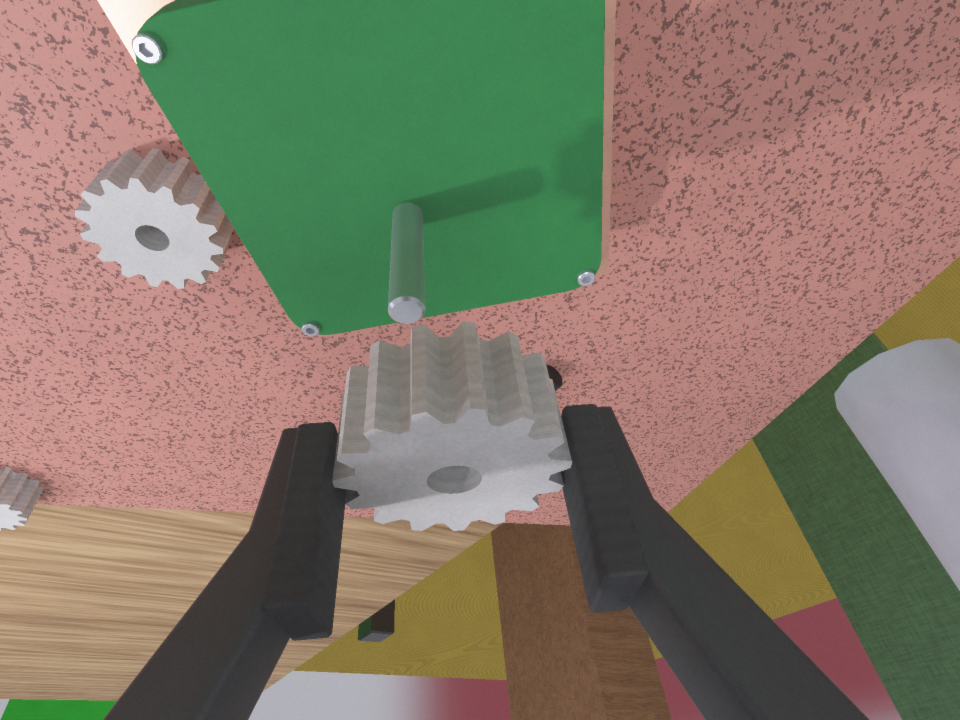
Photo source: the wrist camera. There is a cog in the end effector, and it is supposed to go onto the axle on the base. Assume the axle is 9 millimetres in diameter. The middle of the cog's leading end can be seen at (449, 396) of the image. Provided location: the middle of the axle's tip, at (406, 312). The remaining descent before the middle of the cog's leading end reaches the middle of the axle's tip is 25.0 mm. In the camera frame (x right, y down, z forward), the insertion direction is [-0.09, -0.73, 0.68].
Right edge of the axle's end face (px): (422, 312)
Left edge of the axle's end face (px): (391, 312)
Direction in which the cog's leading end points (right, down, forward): [-0.09, -0.73, 0.68]
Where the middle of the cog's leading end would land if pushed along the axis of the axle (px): (444, 316)

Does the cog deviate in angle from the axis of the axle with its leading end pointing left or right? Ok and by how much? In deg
0°

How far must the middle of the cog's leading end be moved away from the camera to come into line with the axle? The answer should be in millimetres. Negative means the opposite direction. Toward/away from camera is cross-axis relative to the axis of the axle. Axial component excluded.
-1.4

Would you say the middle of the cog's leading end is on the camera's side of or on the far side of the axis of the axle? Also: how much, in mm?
Far side, 1.4 mm
